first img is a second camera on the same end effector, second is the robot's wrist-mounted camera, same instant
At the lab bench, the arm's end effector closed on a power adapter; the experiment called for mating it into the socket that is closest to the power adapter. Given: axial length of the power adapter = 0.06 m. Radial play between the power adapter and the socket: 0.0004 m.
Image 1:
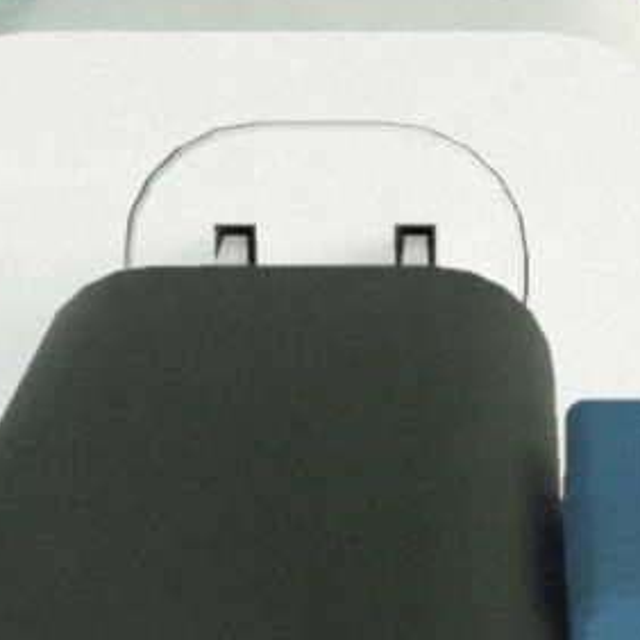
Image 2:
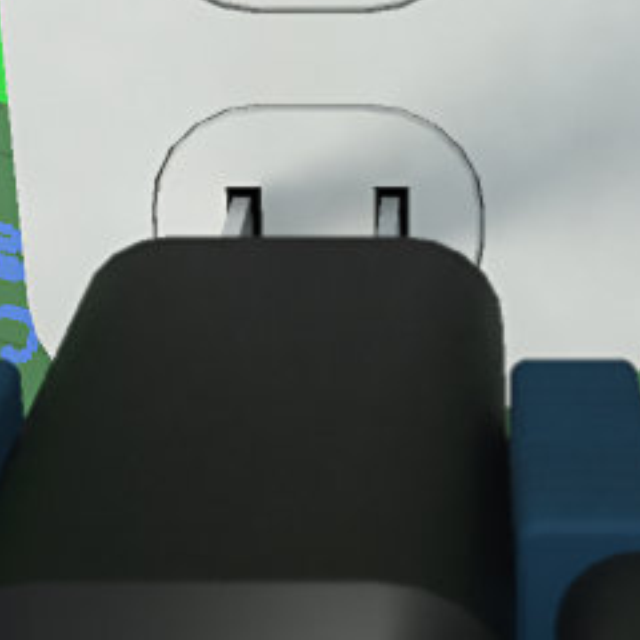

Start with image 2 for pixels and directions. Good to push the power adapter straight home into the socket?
Yes. It's lined up and straight, so guide it straight in.
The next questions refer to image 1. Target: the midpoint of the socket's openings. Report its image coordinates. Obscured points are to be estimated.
(326, 275)
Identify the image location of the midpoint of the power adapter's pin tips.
(327, 275)
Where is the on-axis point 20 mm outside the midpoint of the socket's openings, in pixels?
(296, 410)
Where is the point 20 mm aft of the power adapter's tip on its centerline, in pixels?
(298, 410)
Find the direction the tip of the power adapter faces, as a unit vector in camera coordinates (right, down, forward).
[0.00, -0.25, 0.97]
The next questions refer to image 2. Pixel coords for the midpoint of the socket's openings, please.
(318, 227)
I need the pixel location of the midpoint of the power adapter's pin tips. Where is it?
(317, 228)
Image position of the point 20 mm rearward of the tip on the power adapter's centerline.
(293, 351)
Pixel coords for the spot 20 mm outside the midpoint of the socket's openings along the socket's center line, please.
(295, 349)
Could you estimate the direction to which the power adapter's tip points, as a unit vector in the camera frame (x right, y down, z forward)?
[0.00, -0.32, 0.95]
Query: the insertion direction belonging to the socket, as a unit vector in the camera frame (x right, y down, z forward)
[0.00, -0.32, 0.95]
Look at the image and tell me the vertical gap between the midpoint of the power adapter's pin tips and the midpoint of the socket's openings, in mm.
0.2
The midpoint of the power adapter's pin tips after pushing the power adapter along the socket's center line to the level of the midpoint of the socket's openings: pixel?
(317, 228)
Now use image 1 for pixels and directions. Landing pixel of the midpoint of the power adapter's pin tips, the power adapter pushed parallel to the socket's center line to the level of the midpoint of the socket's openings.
(327, 274)
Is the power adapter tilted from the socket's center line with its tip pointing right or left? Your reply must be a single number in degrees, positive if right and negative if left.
0
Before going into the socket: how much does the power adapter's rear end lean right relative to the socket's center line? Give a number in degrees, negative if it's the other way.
0
